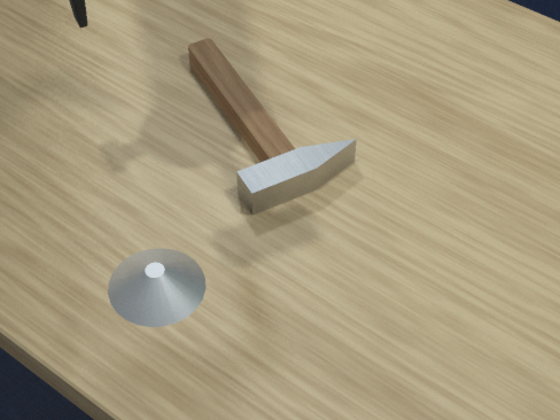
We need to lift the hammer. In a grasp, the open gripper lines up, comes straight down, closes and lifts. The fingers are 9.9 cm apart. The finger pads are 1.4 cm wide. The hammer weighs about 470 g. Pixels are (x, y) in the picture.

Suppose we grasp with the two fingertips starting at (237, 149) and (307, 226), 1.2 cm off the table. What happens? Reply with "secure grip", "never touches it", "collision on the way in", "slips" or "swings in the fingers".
secure grip
